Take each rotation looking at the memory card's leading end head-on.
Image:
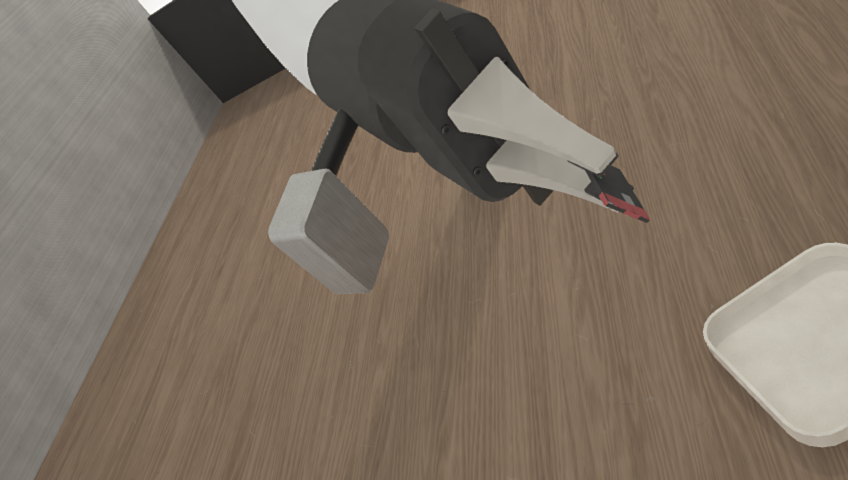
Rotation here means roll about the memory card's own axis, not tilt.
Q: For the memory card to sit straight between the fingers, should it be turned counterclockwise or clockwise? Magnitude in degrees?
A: clockwise, 28 deg
